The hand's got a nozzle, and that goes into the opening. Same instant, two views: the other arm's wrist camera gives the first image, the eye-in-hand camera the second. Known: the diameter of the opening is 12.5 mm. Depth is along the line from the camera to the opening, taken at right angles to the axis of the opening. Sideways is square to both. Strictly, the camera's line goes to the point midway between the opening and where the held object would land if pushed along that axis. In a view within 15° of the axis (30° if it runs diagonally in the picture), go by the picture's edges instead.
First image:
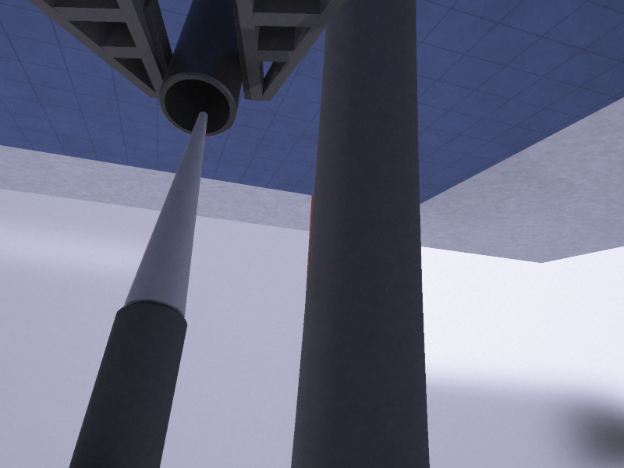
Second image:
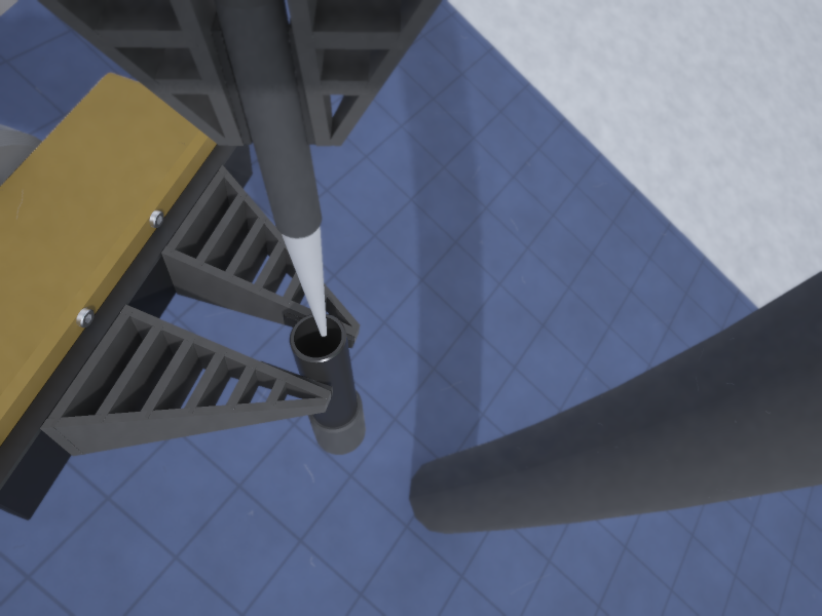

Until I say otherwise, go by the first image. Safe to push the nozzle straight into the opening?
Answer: Yes. It's lined up and straight, so guide it straight in.
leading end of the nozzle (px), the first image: [203, 115]
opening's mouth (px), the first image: [197, 107]
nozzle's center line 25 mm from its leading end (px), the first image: [179, 210]
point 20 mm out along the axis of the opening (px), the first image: [178, 180]
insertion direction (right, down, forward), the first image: [0.00, -0.78, 0.63]
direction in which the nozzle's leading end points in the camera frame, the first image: [0.00, -0.78, 0.63]
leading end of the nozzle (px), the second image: [323, 333]
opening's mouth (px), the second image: [317, 336]
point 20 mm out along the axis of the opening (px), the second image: [307, 293]
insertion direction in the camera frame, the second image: [-0.01, 0.54, 0.84]
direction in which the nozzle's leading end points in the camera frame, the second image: [-0.01, 0.54, 0.84]
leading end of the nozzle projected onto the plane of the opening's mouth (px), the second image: [324, 334]
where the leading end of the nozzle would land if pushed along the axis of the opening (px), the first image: [203, 113]
